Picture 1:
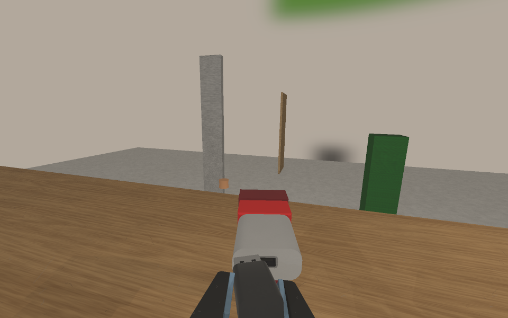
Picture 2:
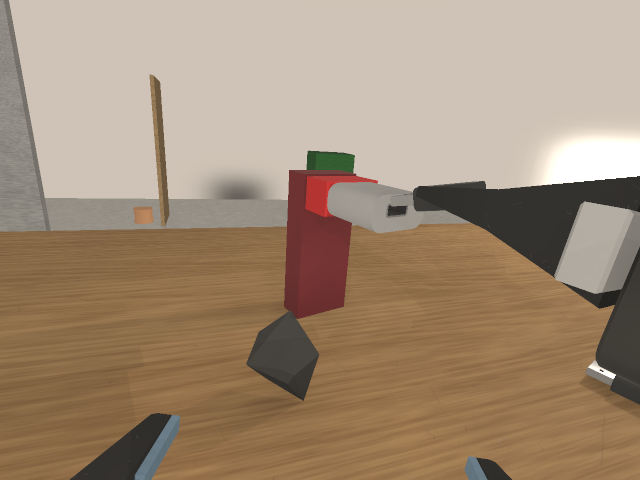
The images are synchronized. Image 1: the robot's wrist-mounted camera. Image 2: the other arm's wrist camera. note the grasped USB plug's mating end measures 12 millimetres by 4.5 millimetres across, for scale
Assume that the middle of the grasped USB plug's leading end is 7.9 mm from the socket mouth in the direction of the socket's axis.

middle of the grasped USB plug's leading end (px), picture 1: (246, 260)
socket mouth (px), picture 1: (263, 262)
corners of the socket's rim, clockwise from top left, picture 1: (251, 257), (276, 257), (275, 266), (251, 266)
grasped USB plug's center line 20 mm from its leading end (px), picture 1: (253, 284)
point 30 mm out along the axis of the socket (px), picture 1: (266, 316)
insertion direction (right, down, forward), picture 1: [0.00, -0.20, 0.98]
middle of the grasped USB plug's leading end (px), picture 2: (398, 200)
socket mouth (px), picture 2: (397, 209)
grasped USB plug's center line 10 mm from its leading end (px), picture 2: (417, 198)
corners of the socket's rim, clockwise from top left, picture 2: (388, 205), (407, 204), (405, 214), (387, 216)
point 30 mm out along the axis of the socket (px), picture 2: (448, 225)
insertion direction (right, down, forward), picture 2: [-0.55, -0.29, 0.78]
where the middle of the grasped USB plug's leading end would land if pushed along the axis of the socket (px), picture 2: (386, 196)
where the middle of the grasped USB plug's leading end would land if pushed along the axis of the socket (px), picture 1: (247, 249)
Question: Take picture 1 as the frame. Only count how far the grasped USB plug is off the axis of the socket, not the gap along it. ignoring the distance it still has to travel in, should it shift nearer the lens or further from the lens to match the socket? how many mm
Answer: further from the lens, 7.0 mm
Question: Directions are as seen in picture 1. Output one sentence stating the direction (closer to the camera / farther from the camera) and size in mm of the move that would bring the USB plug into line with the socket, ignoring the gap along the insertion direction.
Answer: Move it 7.0 mm farther from the camera.
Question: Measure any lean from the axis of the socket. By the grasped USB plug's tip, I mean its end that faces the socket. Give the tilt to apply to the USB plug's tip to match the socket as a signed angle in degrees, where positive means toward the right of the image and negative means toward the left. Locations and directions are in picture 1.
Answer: +10°
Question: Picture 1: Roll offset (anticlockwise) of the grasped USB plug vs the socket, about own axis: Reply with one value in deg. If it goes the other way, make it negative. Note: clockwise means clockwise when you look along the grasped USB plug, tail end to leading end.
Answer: 3
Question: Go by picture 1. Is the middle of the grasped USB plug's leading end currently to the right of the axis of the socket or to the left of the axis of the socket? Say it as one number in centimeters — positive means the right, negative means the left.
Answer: -0.86
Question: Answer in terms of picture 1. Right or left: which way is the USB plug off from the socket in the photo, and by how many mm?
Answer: Left, 8.6 mm
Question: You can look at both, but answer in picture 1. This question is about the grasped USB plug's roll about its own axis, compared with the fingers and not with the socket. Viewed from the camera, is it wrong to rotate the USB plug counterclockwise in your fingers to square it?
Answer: Yes
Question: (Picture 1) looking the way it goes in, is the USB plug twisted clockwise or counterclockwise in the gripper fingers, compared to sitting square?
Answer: counterclockwise
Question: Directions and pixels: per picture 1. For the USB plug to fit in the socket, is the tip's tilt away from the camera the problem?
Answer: Yes
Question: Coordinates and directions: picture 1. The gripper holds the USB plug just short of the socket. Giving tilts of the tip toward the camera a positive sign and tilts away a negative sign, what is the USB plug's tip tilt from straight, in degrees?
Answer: -14°
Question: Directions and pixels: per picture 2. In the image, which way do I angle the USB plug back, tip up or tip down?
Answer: Tip up
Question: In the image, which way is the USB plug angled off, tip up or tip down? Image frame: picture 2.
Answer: Tip down
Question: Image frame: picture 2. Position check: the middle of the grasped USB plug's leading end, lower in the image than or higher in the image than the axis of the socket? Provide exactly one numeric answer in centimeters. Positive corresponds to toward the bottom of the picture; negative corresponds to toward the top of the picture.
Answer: -0.46
